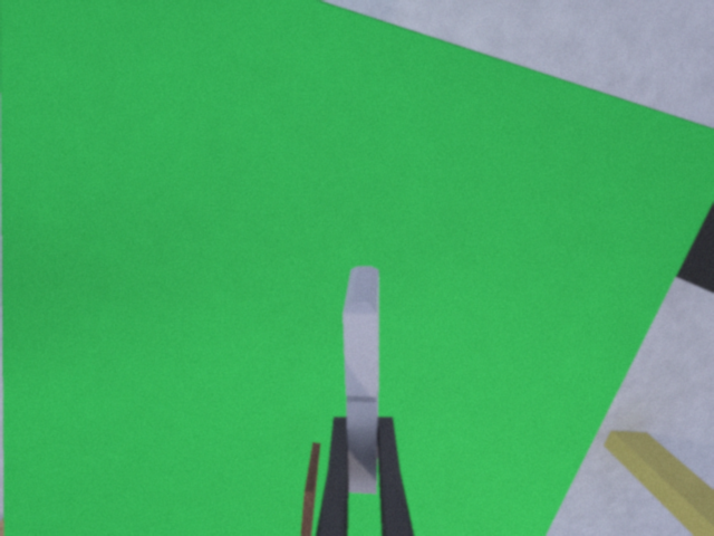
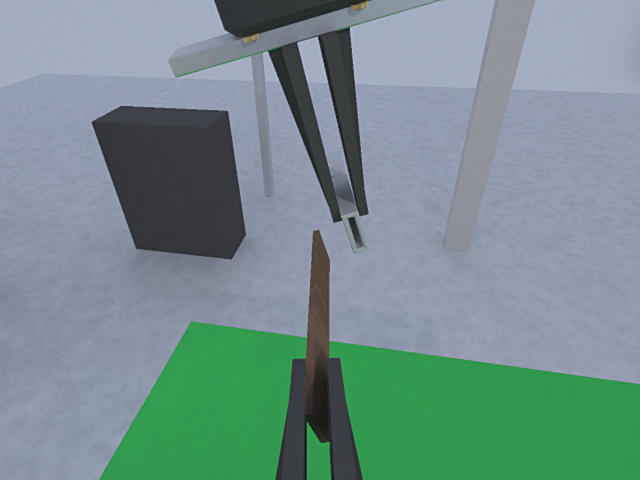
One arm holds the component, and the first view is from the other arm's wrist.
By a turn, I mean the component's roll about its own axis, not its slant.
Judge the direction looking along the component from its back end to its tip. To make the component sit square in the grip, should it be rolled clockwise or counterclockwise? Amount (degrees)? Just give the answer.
clockwise, 15°
